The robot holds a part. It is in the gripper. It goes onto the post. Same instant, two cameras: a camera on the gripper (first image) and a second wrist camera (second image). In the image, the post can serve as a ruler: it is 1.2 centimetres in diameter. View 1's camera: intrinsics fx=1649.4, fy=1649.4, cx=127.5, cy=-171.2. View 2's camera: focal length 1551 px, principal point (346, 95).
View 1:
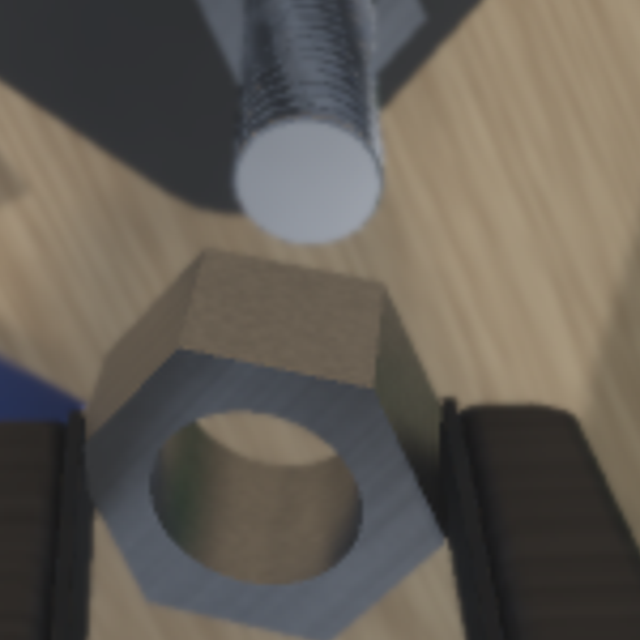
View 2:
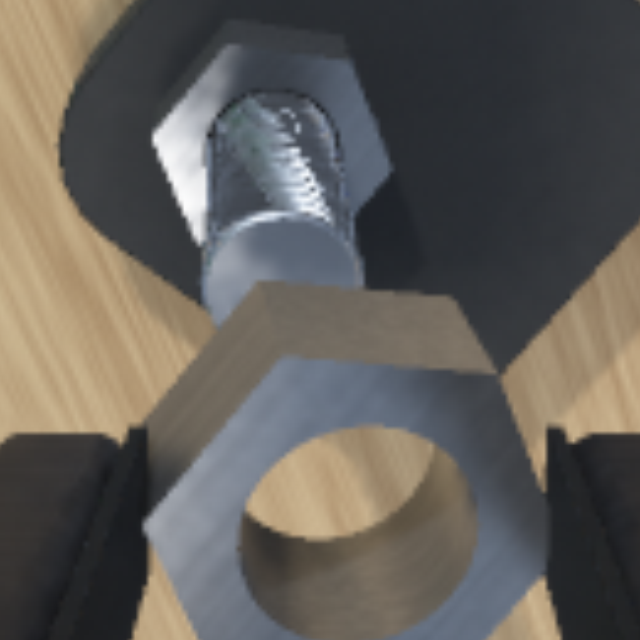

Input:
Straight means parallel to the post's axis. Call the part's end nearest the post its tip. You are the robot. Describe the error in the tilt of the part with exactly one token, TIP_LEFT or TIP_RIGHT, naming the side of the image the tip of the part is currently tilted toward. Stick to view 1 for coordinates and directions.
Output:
TIP_RIGHT
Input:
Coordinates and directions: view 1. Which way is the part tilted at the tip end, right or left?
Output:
Right
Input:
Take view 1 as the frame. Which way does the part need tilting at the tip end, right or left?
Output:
Left
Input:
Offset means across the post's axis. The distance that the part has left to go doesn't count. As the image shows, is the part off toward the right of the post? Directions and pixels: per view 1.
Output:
No
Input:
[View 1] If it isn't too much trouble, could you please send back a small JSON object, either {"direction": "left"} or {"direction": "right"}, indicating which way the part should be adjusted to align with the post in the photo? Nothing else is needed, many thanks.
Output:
{"direction": "right"}
